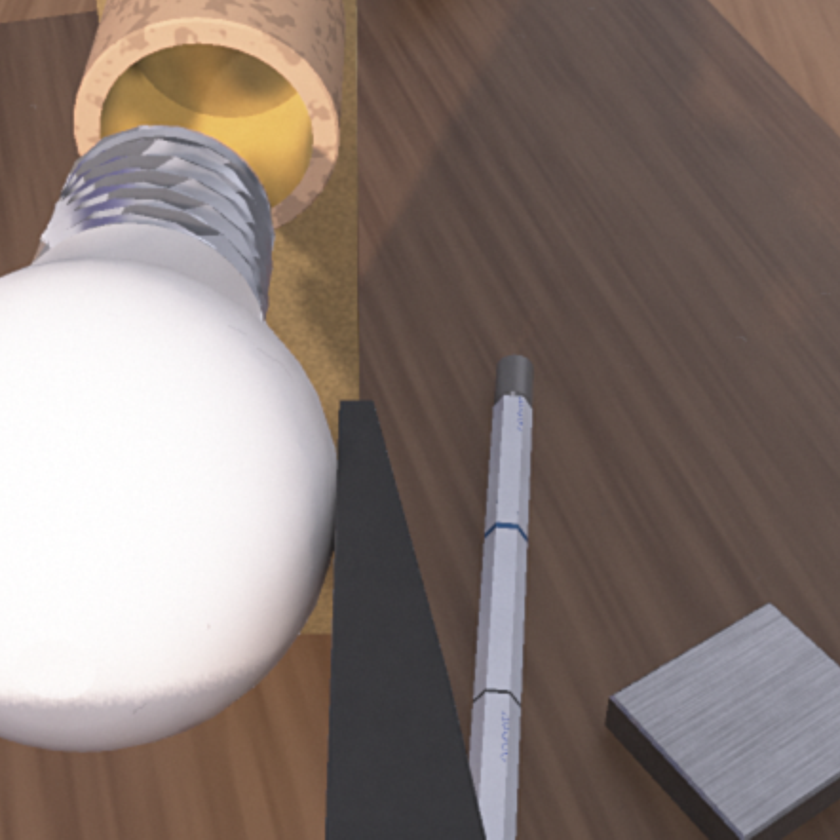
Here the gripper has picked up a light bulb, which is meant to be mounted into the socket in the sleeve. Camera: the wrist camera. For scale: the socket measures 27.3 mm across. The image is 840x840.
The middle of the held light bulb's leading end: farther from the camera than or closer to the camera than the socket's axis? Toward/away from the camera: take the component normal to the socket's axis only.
Farther
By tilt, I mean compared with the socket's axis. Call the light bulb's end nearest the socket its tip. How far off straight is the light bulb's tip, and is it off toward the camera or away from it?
9°, away from the camera
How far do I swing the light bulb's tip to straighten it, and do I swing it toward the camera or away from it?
9°, toward the camera
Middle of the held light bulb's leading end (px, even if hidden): (167, 220)
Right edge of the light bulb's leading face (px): (265, 239)
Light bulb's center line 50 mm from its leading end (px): (104, 475)
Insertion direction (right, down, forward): [0.02, -0.61, 0.79]
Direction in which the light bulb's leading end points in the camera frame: [0.00, -0.48, 0.88]
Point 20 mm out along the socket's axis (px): (189, 230)
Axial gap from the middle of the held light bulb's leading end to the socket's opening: 17.9 mm
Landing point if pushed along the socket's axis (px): (184, 137)
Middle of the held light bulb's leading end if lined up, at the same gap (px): (191, 219)
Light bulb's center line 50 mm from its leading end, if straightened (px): (104, 540)
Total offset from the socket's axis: 2.8 mm
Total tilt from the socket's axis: 9°
